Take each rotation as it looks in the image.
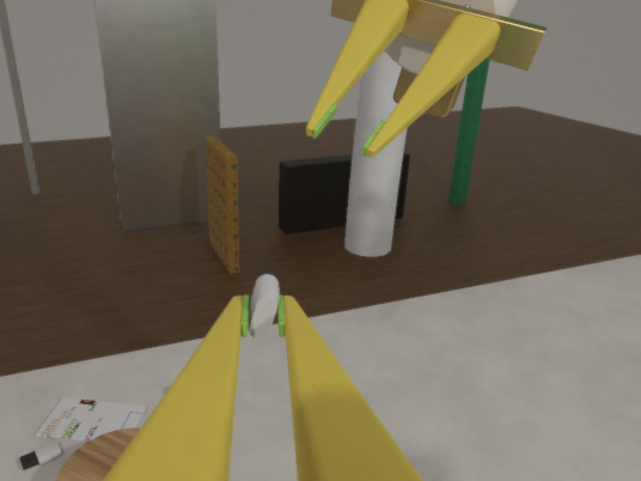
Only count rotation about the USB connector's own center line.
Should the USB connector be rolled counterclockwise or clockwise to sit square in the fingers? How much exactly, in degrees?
16° counterclockwise
